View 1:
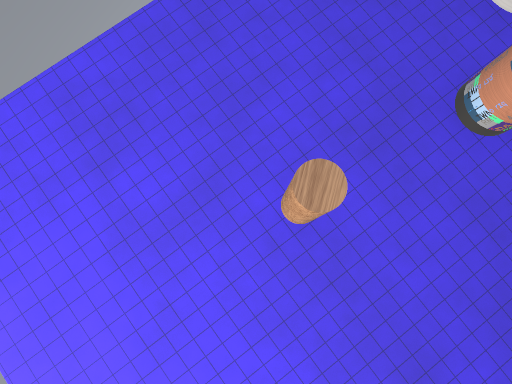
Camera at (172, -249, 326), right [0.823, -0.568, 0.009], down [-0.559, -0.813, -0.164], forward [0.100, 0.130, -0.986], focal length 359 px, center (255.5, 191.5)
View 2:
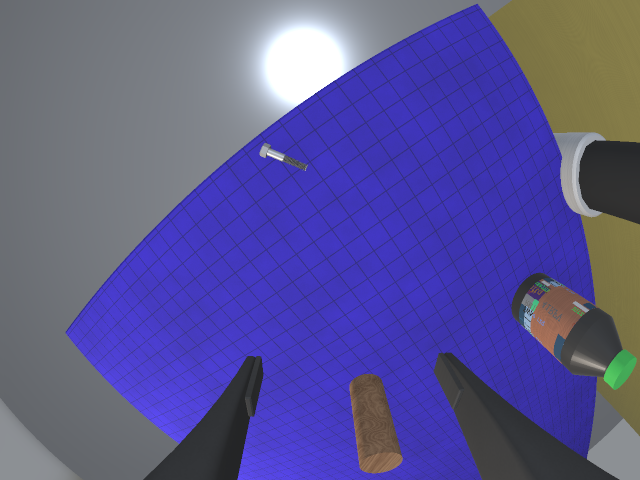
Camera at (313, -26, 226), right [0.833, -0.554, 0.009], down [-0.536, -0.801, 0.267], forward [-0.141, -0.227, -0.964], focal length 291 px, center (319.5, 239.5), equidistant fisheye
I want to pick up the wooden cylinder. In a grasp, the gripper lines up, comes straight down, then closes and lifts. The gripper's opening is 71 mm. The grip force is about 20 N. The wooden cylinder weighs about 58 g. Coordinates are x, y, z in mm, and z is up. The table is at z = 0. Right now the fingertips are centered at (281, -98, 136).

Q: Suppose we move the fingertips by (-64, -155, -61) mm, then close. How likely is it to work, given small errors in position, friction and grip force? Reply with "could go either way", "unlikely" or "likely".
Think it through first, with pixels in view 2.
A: Open fingertips: (330, 455) and (407, 450)
Their height above the table: 75 mm
Way in: clear.
The fingers overlap it by 23 mm from their tips.
They only catch its edge, so the first finger pushes it aside.
Answer: unlikely
